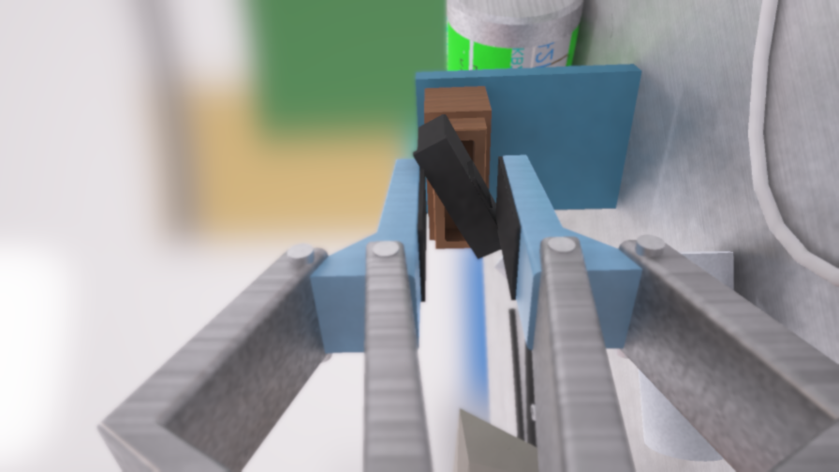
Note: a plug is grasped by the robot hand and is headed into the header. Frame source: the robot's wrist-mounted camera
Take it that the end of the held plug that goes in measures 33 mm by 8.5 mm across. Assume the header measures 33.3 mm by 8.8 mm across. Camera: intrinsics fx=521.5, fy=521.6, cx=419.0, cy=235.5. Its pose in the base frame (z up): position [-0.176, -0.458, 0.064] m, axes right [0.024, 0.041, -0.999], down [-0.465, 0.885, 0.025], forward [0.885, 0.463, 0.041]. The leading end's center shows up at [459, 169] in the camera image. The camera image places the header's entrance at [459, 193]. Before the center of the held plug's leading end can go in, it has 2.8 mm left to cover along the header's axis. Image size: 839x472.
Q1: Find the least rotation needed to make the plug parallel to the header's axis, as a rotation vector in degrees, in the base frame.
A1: [0, 0, 0]

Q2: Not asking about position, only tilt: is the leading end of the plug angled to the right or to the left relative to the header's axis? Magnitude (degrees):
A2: 0°

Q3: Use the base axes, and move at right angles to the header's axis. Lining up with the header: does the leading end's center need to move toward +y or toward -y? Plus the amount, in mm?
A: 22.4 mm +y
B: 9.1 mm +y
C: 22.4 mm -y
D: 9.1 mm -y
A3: B

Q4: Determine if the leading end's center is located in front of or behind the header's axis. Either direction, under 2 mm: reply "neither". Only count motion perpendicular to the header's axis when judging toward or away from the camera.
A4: in front

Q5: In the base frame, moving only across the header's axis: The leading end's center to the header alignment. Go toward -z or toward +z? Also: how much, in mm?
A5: +z, 0.1 mm

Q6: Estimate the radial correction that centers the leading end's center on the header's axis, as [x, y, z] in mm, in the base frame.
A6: [0.9, 9.1, 0.1]

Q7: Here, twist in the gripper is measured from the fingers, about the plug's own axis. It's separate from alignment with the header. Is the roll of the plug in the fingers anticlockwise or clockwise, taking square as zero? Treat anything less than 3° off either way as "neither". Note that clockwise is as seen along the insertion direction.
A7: anticlockwise

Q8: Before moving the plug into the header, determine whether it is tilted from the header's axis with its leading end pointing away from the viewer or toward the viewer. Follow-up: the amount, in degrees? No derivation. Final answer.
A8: 0°

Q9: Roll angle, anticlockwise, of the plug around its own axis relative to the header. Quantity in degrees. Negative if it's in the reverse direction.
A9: 27

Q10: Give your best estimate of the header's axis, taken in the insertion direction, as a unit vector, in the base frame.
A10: [1.00, -0.10, 0.00]

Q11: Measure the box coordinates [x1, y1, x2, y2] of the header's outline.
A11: [443, 140, 475, 241]

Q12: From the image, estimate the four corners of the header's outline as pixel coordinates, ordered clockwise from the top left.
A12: [443, 141], [475, 140], [473, 241], [445, 241]

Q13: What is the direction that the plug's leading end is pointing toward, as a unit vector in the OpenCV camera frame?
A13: [0.02, -0.55, 0.84]

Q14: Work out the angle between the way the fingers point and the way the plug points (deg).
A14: 0°

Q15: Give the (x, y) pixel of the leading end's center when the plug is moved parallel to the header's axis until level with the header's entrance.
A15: [459, 165]
